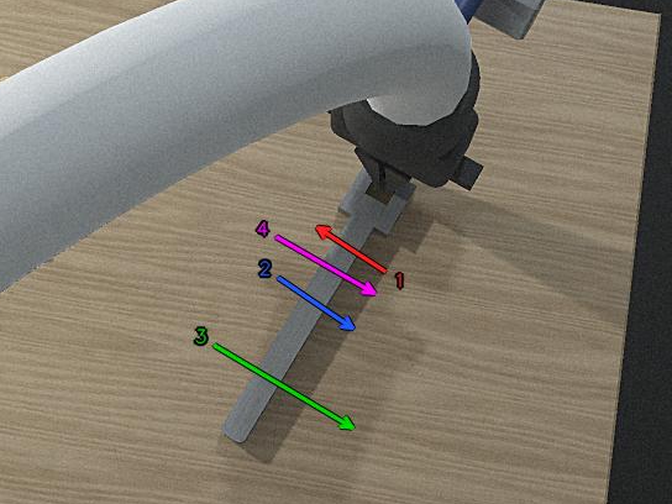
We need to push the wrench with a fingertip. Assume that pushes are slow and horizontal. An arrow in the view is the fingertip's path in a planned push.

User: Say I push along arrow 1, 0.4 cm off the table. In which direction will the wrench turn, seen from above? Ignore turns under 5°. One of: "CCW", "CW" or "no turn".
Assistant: CCW

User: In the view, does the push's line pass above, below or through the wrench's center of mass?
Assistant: Above it

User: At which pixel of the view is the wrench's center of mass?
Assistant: (321, 290)

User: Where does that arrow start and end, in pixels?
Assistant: From (384, 271) to (318, 227)
